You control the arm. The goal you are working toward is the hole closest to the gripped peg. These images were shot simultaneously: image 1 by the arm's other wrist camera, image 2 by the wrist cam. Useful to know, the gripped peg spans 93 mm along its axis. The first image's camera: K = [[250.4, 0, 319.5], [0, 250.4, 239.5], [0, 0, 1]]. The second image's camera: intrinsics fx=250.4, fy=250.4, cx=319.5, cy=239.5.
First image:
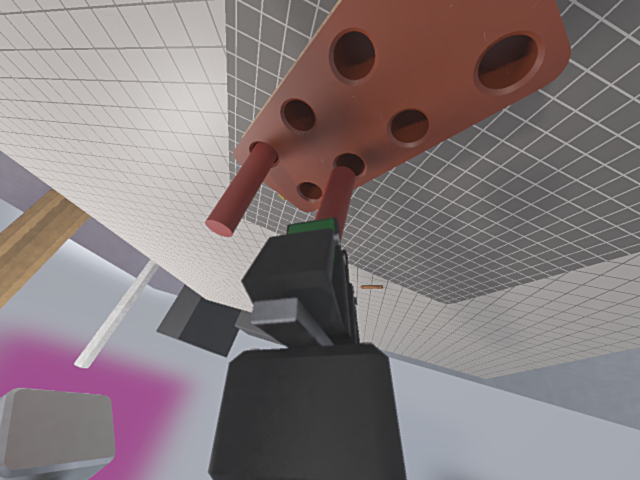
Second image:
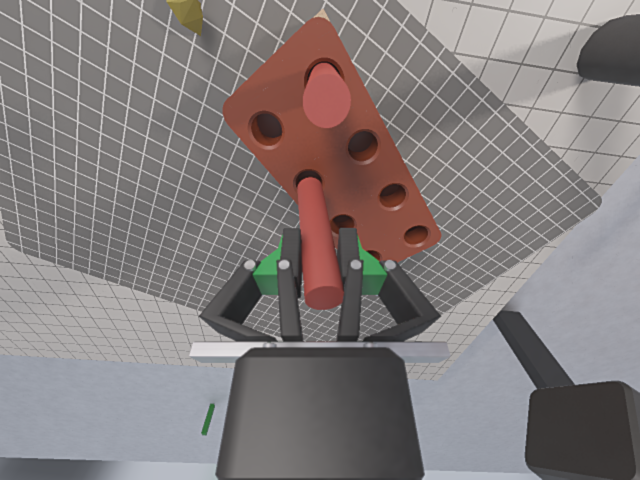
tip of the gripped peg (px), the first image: (342, 177)
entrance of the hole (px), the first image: (349, 167)
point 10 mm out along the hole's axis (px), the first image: (346, 176)
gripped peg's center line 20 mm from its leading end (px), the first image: (336, 196)
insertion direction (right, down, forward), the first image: [0.29, -0.82, 0.50]
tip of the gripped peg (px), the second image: (310, 189)
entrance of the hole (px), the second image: (309, 184)
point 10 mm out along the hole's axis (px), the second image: (308, 190)
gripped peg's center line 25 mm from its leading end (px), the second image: (312, 209)
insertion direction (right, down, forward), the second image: [0.00, -0.60, 0.80]
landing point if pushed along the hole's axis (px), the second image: (310, 181)
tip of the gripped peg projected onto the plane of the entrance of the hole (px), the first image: (346, 165)
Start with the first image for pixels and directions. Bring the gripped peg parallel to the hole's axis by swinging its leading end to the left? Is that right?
no
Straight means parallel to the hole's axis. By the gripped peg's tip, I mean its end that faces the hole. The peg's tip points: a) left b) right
a
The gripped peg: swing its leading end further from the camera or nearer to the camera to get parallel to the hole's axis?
nearer
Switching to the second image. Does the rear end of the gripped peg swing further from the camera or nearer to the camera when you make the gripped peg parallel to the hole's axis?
nearer
